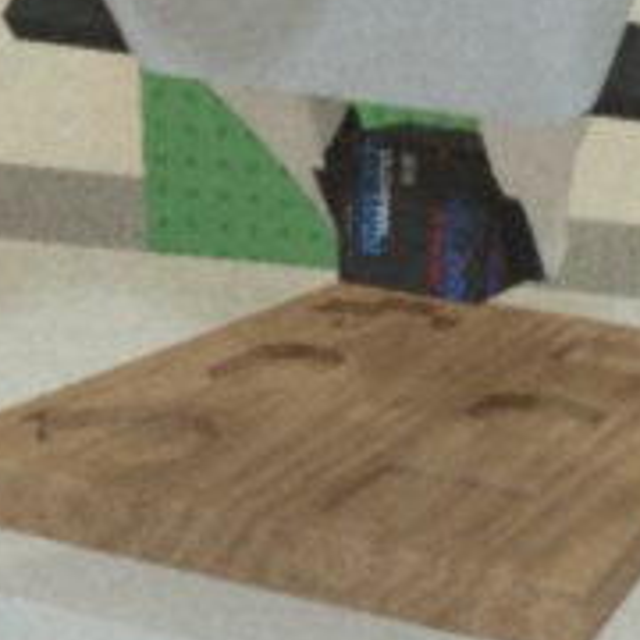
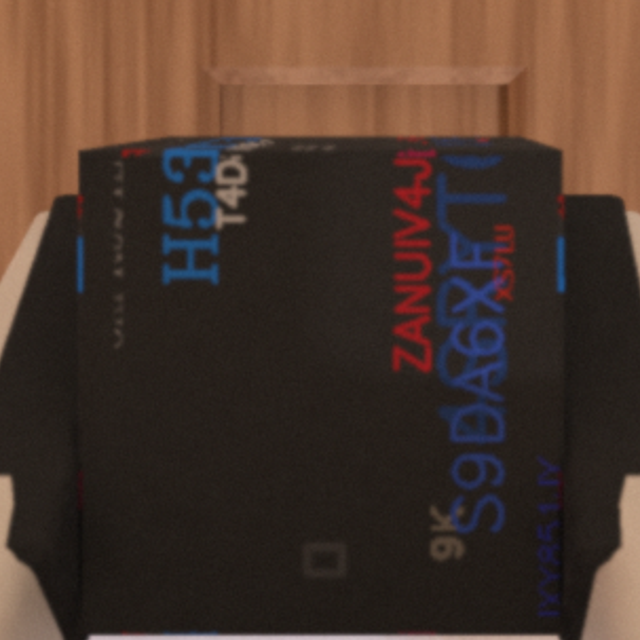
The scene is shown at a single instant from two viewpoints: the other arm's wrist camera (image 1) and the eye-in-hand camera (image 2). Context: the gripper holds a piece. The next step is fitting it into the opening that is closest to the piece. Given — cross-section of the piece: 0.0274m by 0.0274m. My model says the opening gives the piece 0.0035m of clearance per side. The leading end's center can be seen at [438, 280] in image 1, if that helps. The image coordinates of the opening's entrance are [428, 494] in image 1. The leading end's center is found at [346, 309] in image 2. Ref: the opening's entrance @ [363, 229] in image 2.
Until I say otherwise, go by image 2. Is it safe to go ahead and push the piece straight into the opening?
Yes. It's lined up and straight, so guide it straight in.
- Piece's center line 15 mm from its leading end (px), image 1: [442, 196]
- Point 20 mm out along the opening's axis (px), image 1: [433, 397]
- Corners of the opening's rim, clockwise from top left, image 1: [310, 505], [387, 454], [539, 485], [476, 540]
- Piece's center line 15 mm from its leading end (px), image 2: [332, 352]
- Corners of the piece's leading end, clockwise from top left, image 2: [172, 135], [519, 135], [519, 483], [172, 483]
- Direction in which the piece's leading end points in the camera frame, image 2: [0.00, 0.00, 1.00]
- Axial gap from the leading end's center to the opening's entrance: 43 mm
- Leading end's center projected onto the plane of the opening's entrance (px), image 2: [366, 240]
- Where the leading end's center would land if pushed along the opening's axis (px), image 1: [428, 497]
